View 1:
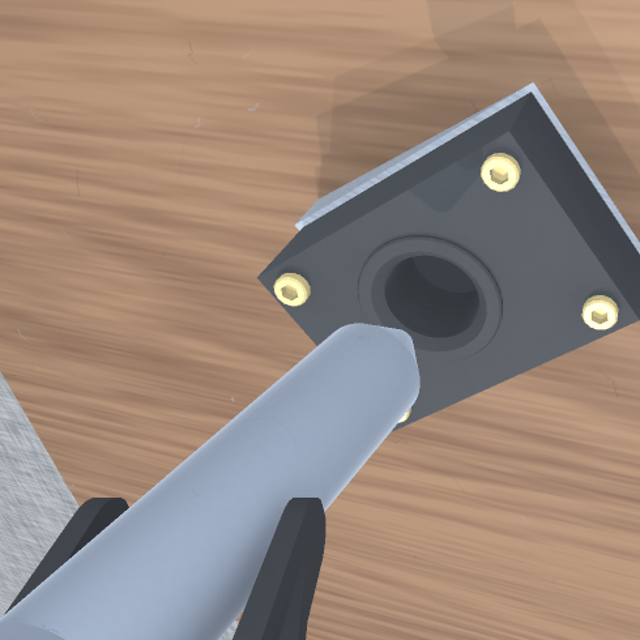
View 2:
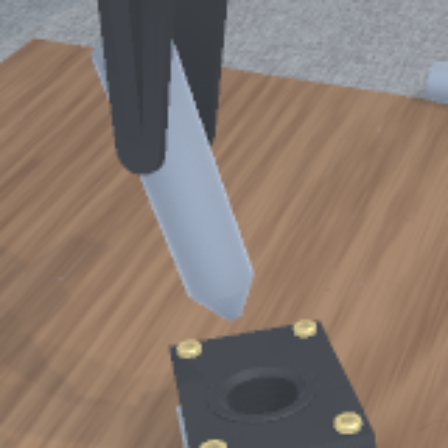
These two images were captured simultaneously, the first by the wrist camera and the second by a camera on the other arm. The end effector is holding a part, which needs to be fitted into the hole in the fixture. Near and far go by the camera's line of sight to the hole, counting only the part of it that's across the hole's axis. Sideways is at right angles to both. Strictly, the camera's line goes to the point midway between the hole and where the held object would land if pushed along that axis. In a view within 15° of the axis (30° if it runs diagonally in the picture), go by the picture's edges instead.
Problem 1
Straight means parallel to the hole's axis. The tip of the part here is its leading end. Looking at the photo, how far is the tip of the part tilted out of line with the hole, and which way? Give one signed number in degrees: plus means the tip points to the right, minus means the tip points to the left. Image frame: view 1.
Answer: 10.3°

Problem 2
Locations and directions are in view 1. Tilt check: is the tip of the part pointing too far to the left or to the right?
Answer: right

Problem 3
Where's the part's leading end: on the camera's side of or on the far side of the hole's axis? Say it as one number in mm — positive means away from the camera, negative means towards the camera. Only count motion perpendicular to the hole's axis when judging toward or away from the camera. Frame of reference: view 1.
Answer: -6.1
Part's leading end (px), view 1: (400, 341)
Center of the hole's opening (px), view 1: (428, 303)
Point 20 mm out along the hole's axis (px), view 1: (395, 365)
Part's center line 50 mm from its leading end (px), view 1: (200, 544)
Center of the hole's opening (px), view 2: (261, 389)
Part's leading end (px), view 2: (232, 315)
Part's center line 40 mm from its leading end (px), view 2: (179, 174)
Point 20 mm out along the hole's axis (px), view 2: (252, 323)
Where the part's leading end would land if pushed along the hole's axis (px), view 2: (243, 383)
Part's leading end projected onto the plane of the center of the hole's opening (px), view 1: (434, 277)
